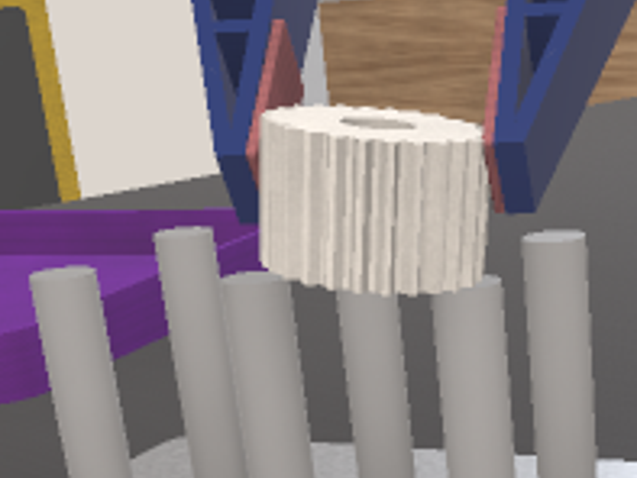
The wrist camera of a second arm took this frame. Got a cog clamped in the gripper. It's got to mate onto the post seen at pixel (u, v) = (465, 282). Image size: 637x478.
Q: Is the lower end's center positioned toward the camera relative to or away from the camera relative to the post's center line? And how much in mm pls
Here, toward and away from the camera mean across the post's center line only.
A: Unclear from this view: somewhere between 5.0 mm toward and 5.0 mm away. I'd look again from closer, or from another side.
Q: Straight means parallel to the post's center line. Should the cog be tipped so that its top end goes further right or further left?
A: left
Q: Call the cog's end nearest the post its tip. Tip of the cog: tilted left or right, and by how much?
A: Left by 8°
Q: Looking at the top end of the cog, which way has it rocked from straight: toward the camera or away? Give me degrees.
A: Toward the camera, 2°
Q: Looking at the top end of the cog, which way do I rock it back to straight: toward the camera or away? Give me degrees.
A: Away from the camera, 2°
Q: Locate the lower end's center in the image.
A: (373, 268)
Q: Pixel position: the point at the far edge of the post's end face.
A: (464, 275)
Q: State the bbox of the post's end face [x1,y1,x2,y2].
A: [430, 274, 501, 289]
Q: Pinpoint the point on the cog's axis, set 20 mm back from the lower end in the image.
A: (378, 125)
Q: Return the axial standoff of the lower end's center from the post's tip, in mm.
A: 2.6 mm
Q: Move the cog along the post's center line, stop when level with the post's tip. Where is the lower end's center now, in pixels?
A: (374, 285)
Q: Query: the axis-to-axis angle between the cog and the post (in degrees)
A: 8°
